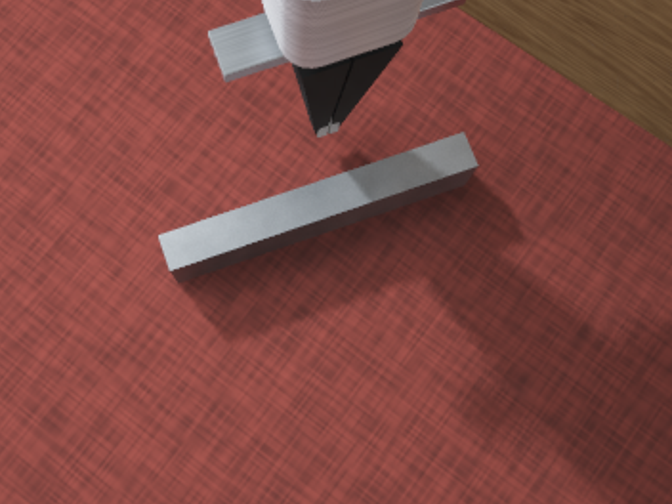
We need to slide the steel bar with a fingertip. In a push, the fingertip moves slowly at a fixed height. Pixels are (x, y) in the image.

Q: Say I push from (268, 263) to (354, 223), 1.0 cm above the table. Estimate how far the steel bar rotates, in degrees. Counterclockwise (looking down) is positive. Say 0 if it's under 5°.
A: 0
